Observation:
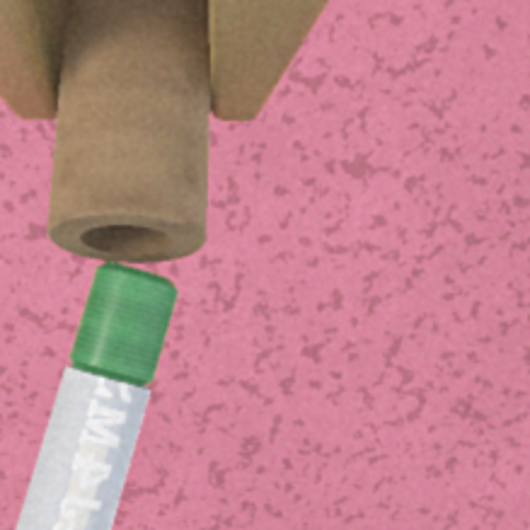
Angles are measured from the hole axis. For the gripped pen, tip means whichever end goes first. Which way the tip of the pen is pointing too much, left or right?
It points too much to the right.
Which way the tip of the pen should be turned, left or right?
It should be turned to the left.
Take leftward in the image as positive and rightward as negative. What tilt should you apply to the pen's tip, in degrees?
13°
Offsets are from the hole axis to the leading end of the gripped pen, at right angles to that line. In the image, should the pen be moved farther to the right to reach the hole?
No
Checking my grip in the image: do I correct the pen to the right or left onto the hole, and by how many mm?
Left, 2 mm
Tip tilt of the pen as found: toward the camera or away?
As found, the tip is tilted 12° toward the camera.
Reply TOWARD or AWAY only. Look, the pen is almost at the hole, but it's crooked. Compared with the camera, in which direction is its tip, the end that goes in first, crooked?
TOWARD
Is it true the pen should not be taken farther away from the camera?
Yes
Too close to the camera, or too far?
Too far.
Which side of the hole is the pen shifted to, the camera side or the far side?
The far side, 2 mm.
